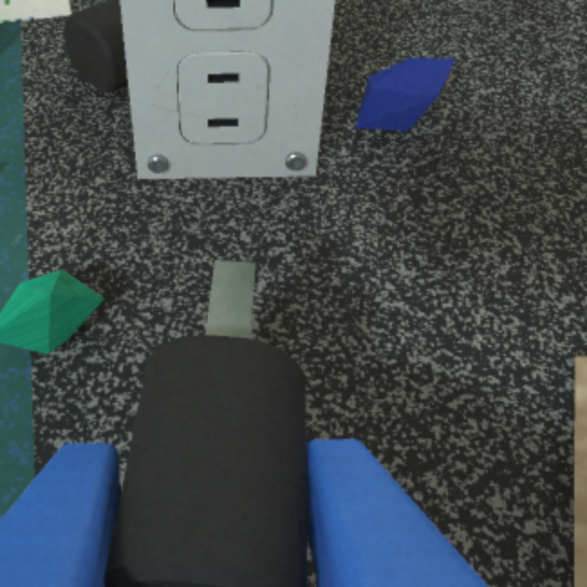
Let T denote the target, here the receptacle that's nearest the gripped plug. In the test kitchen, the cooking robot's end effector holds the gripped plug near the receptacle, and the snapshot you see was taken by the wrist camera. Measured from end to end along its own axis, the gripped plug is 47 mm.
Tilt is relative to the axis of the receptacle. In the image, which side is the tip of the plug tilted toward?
Right

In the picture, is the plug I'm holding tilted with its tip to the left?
No

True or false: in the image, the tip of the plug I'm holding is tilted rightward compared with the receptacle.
True

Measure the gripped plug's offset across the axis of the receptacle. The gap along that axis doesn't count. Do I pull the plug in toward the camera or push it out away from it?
Push it out away from the camera, 6 mm.

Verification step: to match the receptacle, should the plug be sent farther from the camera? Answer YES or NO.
YES

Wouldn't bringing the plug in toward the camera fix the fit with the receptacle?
No
